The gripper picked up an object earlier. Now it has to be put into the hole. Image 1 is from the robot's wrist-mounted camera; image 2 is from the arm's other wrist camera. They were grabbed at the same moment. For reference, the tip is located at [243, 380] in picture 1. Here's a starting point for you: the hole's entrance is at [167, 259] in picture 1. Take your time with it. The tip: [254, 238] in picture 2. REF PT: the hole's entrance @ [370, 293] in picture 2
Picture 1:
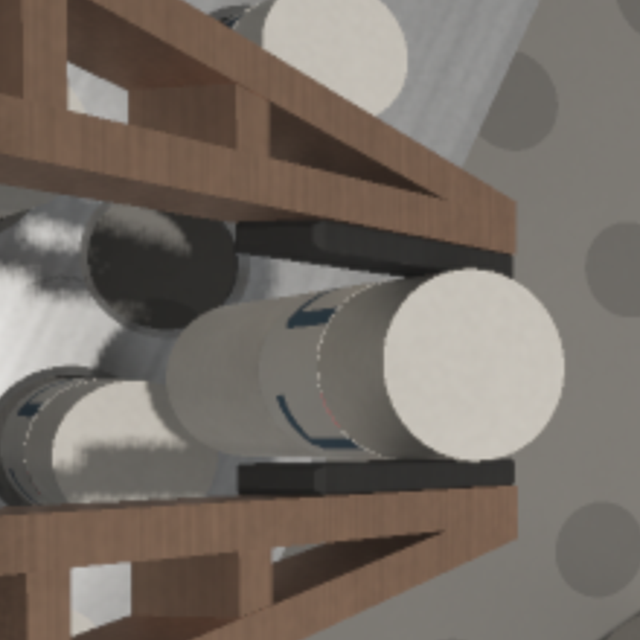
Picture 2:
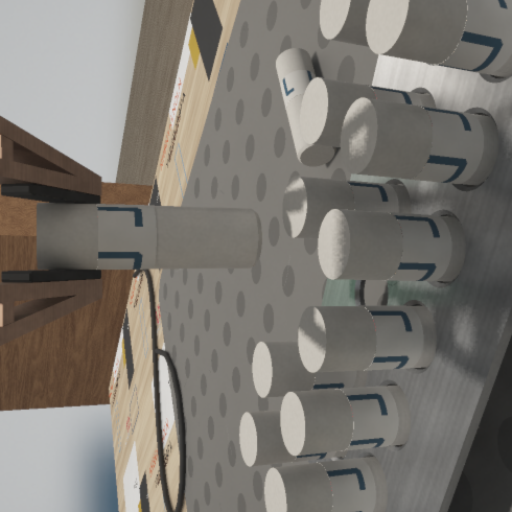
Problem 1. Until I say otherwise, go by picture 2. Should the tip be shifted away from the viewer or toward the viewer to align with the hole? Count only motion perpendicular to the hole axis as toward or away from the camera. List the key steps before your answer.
Picture 2: tip at [254, 238], hole at [370, 293]
Picture 1: tip at [243, 380], hole at [167, 259]
Let g be the gap along the axis, d the offset away from picture 2's camera, and s the offset downward in picture 2
s ≈ -11.5 mm
In picture 2 it looks 24.4 mm out along the axis: 0.86 g + 0.51 d + 0.02 s = 24.4
In picture 1 it looks 3.3 mm out along the axis: 0.25 g + 0.94 d + 0.23 s = 3.3
Solving: g = 29.5 mm, d = -1.5 mm
Answer: away

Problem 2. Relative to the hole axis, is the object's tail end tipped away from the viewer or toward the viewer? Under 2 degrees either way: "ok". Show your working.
If it were straight, the object would be seen about 70° from end-on
It's seen about 73° from end-on
Its tail end leans 73 - 70 = 3° away from the viewer, so its tip points toward the viewer
Answer: away

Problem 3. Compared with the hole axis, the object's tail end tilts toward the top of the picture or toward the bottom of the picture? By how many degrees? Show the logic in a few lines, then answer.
Tip at [254, 238]
30 mm back along its center line: [105, 236]
If it were straight, that would be at [106, 231]
The difference has a component of 4.7 px toward the bottom of the picture
At about 5.18 px/mm, that's 4.7 / 5.18 = 0.9 mm
Its tail end leans asin(0.9 / 30) = 2° that way, so its tip points toward the top of the picture
Answer: down, 2 degrees

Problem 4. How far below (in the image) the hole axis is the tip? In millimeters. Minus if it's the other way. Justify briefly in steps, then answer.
Tip at [254, 238], hole at [370, 293]
Gap along the axis ≈ 29.5 mm
Pushed straight in, it lands at [375, 243]
Its miss has a component of 49.7 px toward the top of the picture
Scale that way ≈ 4.34 px/mm
Offset = 49.7 / 4.34 = 11.5 mm
Answer: -11.5
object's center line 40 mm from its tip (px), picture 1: [460, 366]
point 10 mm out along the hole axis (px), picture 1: [196, 254]
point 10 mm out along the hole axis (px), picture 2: [332, 293]
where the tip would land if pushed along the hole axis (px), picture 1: [150, 378]

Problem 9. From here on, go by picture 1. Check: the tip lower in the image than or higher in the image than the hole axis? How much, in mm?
lower, 11.4 mm

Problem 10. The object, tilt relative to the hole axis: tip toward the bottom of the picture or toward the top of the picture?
down

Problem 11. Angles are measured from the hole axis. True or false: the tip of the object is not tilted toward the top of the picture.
True
